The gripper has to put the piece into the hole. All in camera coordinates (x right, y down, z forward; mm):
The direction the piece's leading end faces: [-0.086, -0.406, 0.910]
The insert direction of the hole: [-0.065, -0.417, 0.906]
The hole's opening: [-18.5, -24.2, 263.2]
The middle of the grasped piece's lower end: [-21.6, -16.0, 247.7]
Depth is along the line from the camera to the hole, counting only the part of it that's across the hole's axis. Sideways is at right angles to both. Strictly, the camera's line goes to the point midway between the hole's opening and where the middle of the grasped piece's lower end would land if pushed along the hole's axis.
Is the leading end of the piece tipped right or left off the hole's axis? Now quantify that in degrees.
left, 1.2 deg

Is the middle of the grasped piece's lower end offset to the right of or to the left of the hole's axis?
left

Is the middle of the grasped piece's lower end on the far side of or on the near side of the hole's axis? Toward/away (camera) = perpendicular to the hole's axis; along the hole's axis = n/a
far side

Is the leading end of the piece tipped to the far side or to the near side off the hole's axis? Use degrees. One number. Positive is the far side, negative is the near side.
0.8
